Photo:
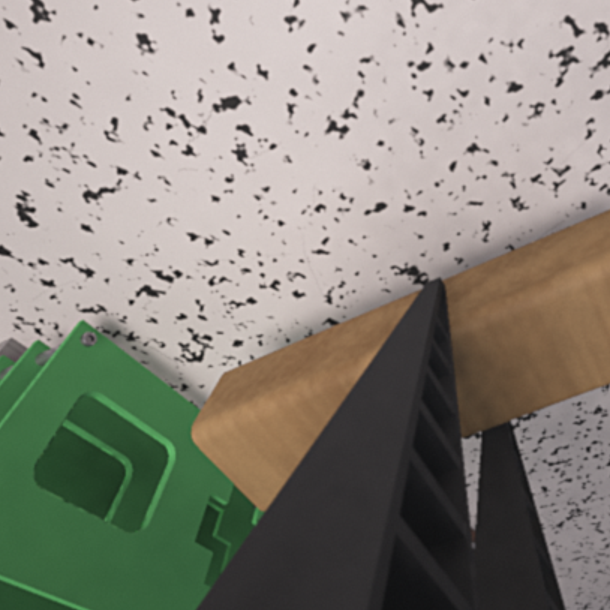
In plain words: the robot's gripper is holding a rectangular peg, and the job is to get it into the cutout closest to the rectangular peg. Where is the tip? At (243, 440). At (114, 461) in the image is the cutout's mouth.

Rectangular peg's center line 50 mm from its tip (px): (371, 389)
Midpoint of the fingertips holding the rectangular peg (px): (466, 337)
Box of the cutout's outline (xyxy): [28, 388, 177, 537]
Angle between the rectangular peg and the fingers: 92 degrees
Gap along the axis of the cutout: 44.1 mm
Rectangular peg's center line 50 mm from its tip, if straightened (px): (371, 393)
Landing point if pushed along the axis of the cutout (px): (140, 478)
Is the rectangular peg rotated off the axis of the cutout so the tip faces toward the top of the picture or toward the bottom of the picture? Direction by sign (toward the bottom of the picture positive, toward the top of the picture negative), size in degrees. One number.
1
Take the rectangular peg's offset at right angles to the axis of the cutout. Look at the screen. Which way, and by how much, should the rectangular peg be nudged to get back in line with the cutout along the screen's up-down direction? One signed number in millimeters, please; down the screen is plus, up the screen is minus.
-8.4 mm
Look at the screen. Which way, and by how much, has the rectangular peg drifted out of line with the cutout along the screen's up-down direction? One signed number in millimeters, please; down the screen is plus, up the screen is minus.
+8.4 mm
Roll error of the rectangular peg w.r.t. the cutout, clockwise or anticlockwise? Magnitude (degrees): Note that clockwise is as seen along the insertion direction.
Clockwise, 10 degrees
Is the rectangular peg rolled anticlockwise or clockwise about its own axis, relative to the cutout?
Clockwise
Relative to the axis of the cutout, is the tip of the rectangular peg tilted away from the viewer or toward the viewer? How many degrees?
Toward, 1 degree
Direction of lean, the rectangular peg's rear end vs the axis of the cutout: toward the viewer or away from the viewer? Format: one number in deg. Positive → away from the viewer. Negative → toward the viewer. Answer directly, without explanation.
1
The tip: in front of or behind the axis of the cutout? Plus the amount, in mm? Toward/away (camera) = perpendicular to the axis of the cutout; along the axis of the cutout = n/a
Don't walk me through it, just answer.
Behind, 8.8 mm
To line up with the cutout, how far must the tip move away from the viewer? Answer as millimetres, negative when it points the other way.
-8.8
